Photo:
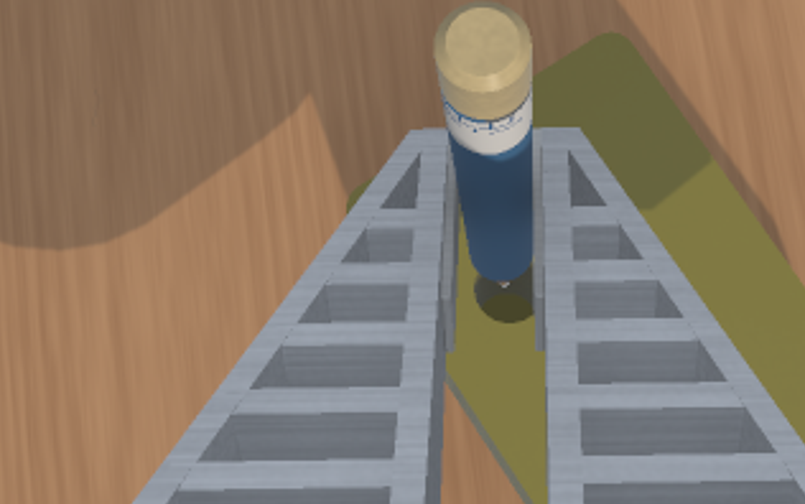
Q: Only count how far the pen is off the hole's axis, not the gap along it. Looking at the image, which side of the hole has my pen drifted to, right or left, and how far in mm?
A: Left, 0.7 mm
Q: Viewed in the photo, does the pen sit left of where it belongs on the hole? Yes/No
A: Yes
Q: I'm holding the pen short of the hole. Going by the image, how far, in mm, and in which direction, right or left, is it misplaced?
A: 0.7 mm, left
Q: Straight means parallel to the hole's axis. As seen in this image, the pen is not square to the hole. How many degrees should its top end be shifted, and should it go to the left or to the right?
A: 1.7 degrees, to the right
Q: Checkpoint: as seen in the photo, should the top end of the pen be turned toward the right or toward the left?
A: right
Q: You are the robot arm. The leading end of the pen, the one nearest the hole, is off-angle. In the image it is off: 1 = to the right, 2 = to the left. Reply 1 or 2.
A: 1
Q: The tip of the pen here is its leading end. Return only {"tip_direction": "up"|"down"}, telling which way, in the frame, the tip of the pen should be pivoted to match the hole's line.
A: {"tip_direction": "up"}
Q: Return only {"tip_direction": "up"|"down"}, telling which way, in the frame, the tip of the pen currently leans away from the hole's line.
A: {"tip_direction": "down"}
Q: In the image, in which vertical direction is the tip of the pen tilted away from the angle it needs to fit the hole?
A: Down
